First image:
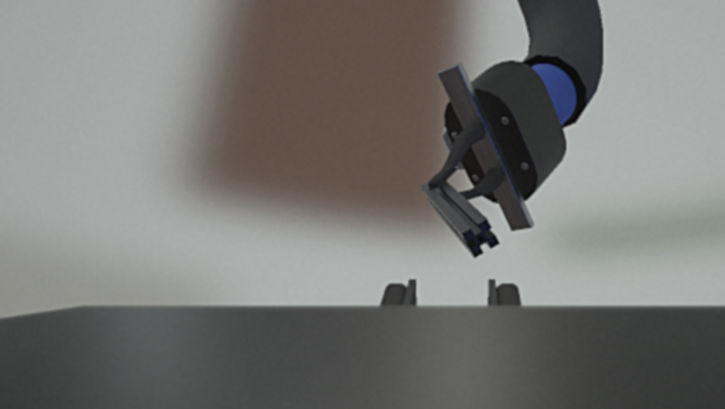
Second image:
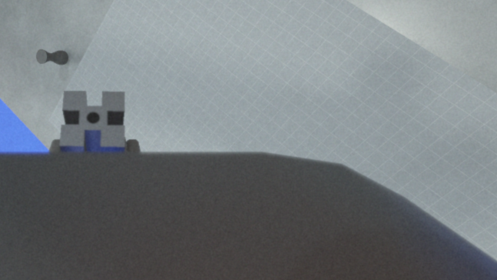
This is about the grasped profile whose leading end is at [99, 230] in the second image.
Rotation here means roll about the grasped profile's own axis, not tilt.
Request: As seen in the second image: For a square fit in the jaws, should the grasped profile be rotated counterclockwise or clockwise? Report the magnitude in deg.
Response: 1.1° counterclockwise
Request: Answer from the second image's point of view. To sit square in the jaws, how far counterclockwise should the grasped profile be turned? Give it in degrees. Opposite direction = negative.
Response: +1.1
